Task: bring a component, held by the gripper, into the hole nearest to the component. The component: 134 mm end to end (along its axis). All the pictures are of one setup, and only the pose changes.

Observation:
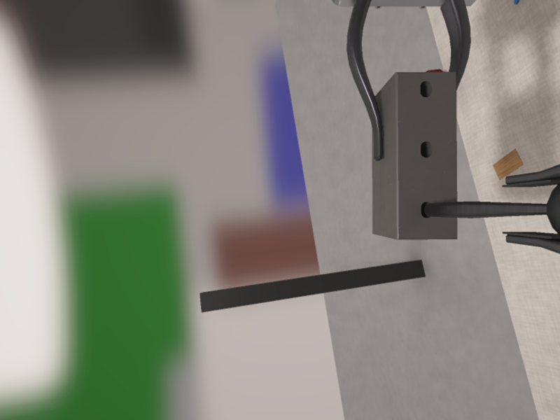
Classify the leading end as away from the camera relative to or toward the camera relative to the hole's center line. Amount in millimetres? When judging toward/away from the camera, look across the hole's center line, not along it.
0 mm

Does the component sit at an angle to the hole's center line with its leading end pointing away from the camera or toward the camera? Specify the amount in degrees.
0.0°
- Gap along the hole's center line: 0 mm

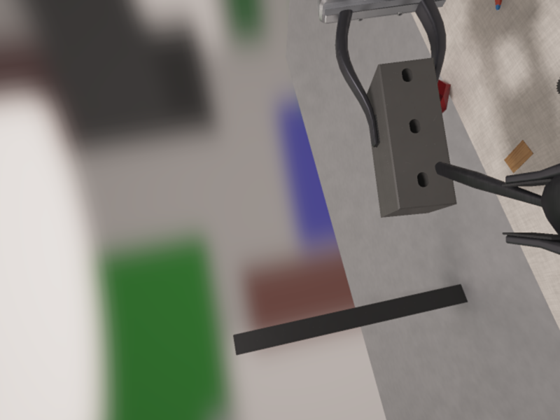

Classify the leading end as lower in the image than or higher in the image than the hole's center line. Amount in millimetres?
Higher, 3 mm

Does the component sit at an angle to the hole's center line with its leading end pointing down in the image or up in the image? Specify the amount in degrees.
Up, 21.9°
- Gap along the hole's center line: 19 mm

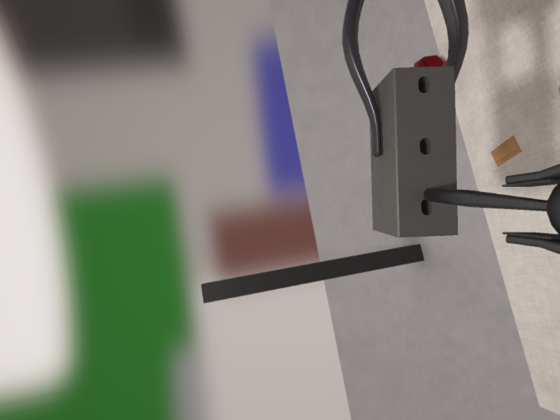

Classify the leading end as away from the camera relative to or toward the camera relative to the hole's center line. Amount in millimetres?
Toward, 1 mm

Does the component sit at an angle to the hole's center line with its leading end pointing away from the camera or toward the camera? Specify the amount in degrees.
Toward, 0.1°
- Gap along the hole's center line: 0 mm

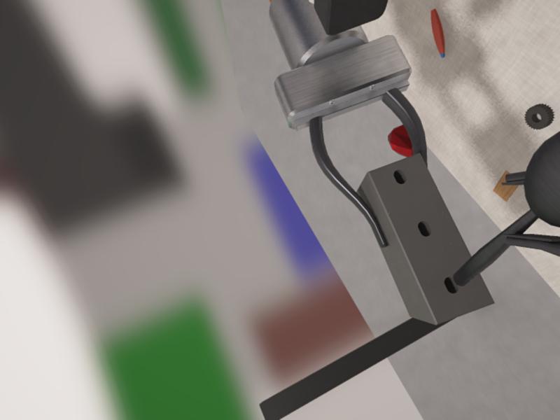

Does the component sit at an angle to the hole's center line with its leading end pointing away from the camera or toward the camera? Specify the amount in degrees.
Away, 5.9°
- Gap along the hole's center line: 9 mm

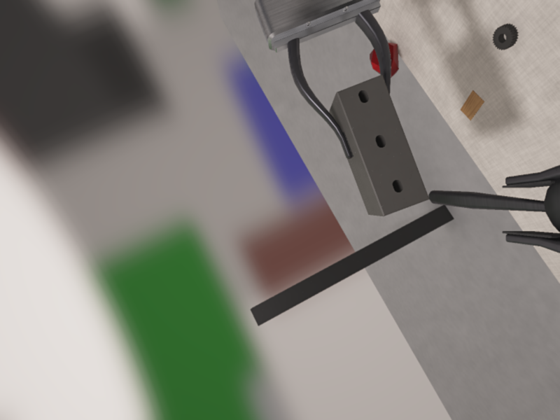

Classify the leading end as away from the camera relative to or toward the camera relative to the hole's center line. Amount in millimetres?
Away, 3 mm

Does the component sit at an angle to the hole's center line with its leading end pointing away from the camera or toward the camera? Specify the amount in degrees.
Toward, 0.2°
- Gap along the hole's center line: 54 mm

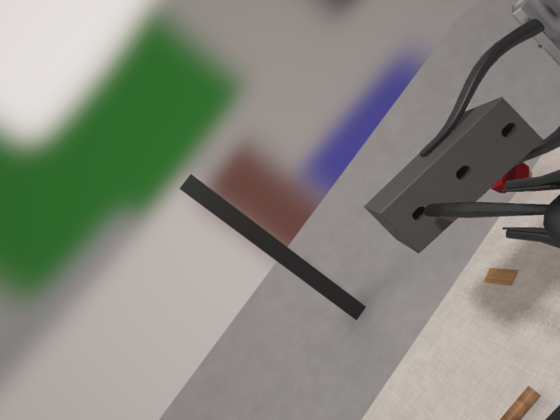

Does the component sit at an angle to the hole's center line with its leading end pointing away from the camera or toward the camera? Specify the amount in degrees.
Toward, 2.3°
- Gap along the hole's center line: 11 mm

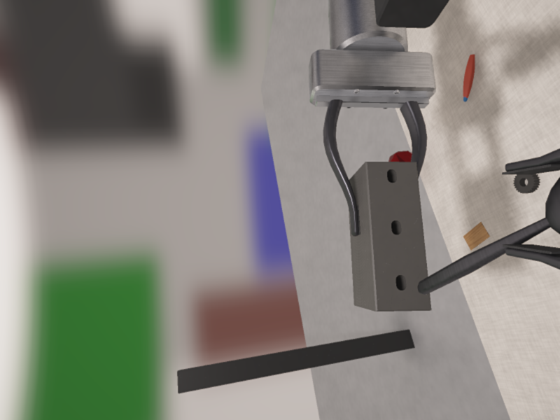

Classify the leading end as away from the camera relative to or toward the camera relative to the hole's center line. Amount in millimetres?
0 mm

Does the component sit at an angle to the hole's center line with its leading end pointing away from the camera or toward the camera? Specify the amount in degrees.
Toward, 3.0°
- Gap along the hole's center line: 27 mm
